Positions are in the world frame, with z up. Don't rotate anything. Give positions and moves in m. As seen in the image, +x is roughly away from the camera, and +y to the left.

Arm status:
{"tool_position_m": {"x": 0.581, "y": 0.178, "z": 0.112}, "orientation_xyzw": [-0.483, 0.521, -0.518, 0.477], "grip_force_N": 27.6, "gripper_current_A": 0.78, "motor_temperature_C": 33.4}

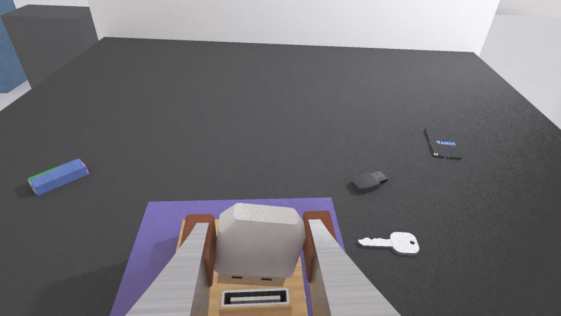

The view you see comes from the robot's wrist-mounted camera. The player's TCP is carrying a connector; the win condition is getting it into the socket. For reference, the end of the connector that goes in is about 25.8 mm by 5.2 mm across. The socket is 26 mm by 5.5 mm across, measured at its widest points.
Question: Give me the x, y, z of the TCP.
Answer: {"x": 0.581, "y": 0.178, "z": 0.112}
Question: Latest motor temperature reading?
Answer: 33.4 C
